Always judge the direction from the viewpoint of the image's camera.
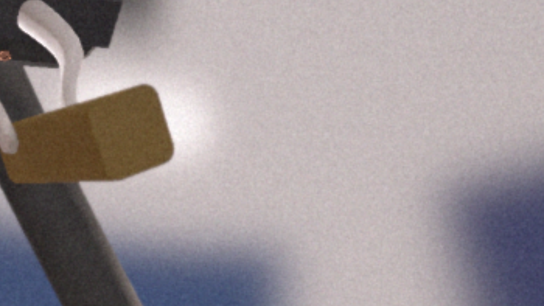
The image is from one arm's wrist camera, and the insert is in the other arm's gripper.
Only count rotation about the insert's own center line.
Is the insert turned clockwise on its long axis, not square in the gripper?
No
